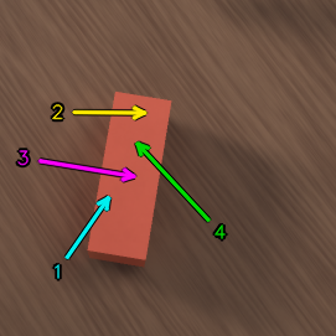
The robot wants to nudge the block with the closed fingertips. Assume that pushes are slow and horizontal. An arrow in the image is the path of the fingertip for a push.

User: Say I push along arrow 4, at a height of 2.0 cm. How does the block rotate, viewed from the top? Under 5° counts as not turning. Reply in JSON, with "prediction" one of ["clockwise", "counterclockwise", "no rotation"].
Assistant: {"prediction": "counterclockwise"}
